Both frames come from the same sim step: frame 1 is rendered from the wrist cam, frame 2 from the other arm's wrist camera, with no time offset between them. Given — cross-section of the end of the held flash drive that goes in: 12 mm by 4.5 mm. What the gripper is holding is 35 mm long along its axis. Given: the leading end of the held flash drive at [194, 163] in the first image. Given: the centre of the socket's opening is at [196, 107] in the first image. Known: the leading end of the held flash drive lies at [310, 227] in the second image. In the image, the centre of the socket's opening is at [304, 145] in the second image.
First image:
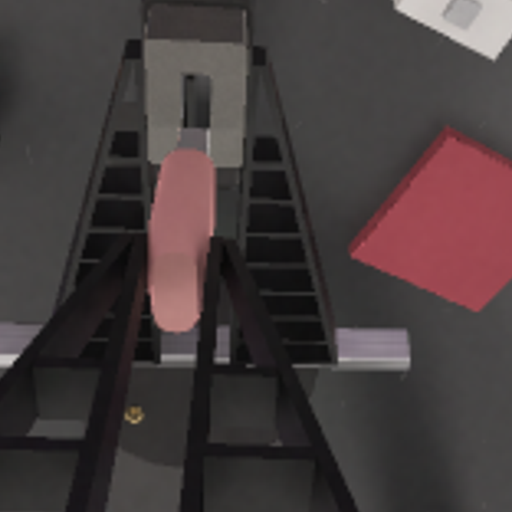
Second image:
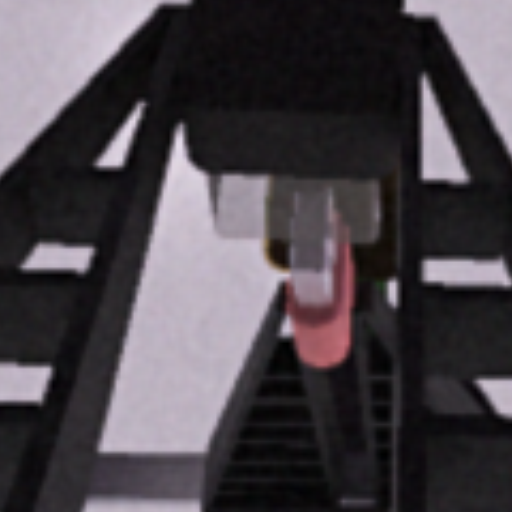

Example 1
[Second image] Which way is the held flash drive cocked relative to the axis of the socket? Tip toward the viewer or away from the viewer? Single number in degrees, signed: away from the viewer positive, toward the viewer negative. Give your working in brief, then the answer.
Tip at [310, 227]
30 mm back along its center line: [326, 313]
If it were straight, that would be at [314, 337]
The difference has a component of 22.2 px away from the viewer
At about 6.03 px/mm, that's 22.2 / 6.03 = 3.7 mm
Its tail end leans asin(3.7 / 30) = 7° that way, so its tip points toward the viewer
So: -7

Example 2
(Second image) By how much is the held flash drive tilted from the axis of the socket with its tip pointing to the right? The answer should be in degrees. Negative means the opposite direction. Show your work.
Tip at [310, 227]
30 mm back along its center line: [326, 313]
If it were straight, that would be at [314, 337]
The difference has a component of 13.3 px to the right
At about 6.78 px/mm, that's 13.3 / 6.78 = 2.0 mm
Its tail end leans asin(2.0 / 30) = 4° that way, so its tip points to the left
So: -4

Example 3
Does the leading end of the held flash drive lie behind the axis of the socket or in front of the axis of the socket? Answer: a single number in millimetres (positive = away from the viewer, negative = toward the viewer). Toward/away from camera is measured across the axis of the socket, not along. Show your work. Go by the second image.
Tip at [310, 227], socket at [304, 145]
Gap along the axis ≈ 22.1 mm
Pushed straight in, it lands at [306, 121]
Its miss has a component of 24.6 px away from the viewer
Scale that way ≈ 7.16 px/mm
Offset = 24.6 / 7.16 = 3.4 mm
So: 3.4

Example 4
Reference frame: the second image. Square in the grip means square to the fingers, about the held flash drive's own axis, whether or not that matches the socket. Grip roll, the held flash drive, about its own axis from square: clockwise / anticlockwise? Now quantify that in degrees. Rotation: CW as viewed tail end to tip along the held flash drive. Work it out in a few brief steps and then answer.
Across its tip, its midline runs from [292, 227] to [327, 227]
Square in the fingers, that would run from [292, 227] to [327, 227]
So it's rolled about 0°
So: 0 deg
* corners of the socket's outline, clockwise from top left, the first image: [181, 73], [211, 75], [210, 138], [181, 137]
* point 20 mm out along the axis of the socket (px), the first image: [194, 174]
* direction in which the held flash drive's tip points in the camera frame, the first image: [-0.03, -0.60, 0.80]
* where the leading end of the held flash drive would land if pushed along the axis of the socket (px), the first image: [196, 89]

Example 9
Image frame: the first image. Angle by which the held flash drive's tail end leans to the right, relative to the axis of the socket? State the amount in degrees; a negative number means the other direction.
-3

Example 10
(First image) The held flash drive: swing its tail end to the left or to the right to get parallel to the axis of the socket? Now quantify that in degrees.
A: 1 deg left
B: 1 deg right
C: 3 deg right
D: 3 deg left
C
